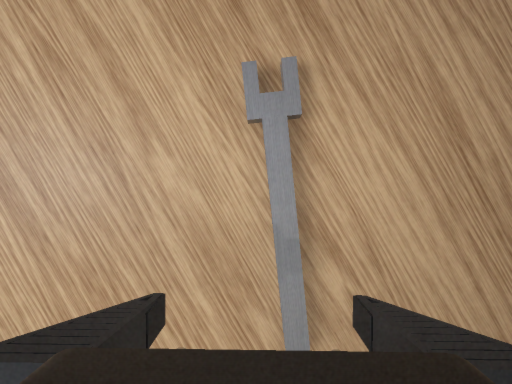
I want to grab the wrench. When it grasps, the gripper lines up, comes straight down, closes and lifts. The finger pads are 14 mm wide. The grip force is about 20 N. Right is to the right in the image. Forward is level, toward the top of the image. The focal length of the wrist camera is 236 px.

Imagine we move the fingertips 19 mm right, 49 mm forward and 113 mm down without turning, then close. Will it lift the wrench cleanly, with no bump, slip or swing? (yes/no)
yes
